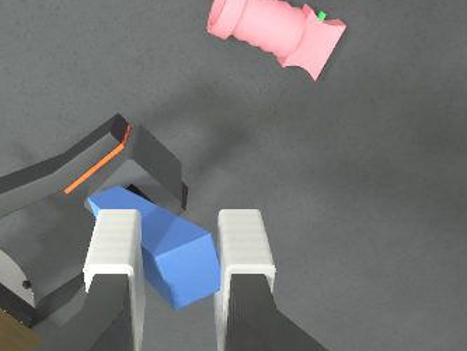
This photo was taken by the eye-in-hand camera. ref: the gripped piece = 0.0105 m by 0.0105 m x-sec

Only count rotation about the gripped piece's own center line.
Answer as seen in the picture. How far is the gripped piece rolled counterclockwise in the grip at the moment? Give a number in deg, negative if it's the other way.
19

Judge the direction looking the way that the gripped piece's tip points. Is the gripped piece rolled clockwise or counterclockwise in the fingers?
counterclockwise
